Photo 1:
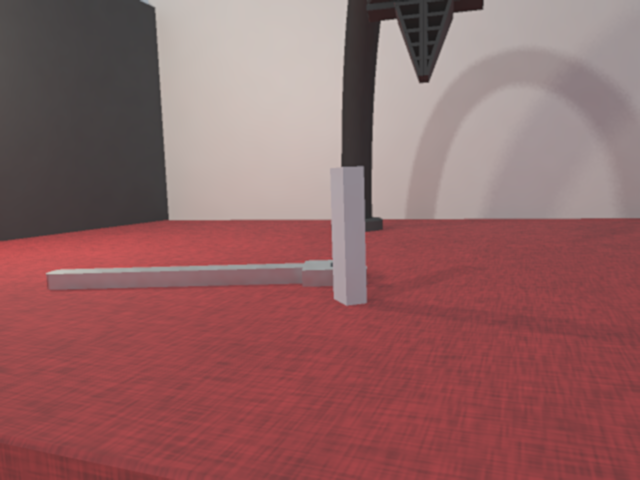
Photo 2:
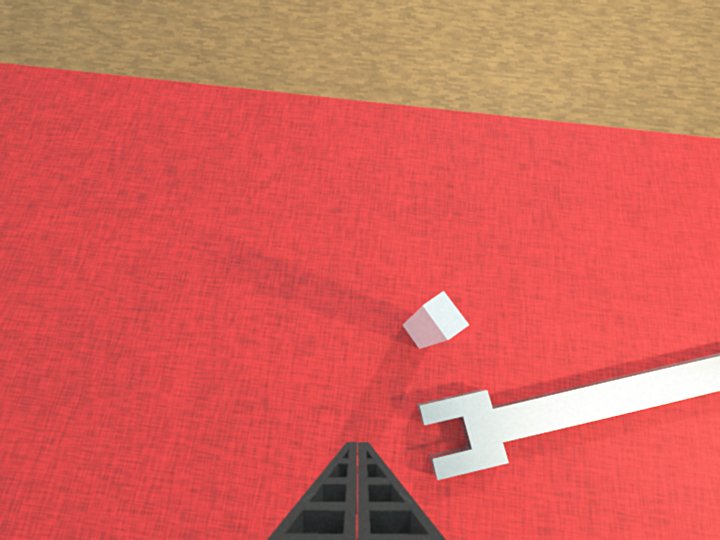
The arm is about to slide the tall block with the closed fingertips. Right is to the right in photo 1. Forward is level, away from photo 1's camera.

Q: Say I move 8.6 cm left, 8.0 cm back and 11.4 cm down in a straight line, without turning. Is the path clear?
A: No
